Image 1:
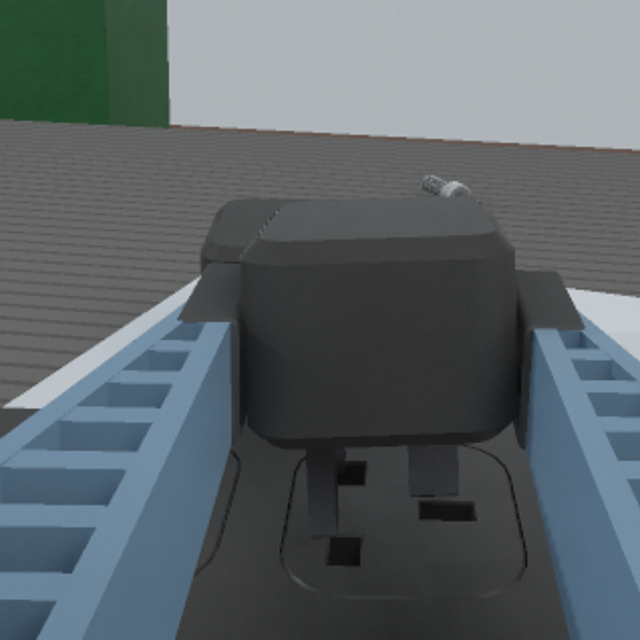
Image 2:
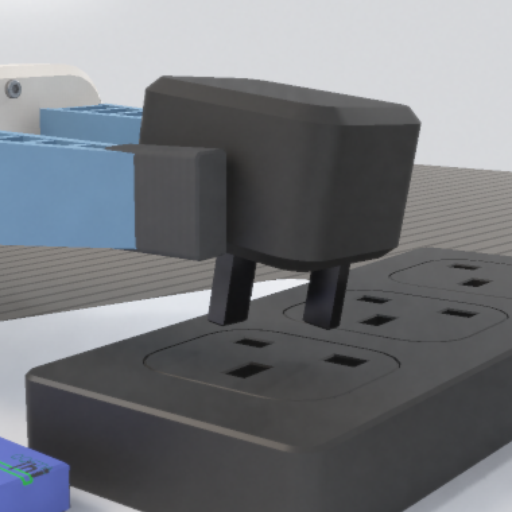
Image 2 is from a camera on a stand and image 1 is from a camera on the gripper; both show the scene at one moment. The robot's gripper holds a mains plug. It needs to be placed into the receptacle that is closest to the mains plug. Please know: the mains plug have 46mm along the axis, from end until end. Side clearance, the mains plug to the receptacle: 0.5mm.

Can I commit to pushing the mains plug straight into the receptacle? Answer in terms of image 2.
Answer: No. Swing the mains plug's tail end 8.3° left, pivoting on its bottom. Shift the mains plug 4.1 mm right and 6.3 mm to the near side. Then guide it straight in.
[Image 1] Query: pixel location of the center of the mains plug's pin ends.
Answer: [387, 494]
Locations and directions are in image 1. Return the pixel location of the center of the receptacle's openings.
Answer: [403, 509]
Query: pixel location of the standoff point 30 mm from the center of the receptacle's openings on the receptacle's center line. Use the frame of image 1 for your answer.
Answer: [408, 347]
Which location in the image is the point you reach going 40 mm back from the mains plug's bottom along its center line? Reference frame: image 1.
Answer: [379, 251]
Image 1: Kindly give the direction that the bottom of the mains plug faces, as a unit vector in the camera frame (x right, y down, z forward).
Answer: [0.03, 0.99, 0.10]
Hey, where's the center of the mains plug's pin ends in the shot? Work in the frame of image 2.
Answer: [249, 316]
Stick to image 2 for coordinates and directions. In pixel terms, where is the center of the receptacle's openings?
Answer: [269, 361]
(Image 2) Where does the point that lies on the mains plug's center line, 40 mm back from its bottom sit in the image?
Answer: [279, 120]
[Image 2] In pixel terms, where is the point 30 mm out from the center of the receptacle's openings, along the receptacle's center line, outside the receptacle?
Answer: [270, 211]
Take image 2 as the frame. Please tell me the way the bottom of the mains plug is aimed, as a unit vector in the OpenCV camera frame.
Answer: [-0.11, 0.96, 0.25]
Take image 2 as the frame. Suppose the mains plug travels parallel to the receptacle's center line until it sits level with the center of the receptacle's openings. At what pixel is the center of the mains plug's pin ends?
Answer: [249, 352]
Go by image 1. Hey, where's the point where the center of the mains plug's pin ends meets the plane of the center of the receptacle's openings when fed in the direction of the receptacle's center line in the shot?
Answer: [386, 534]
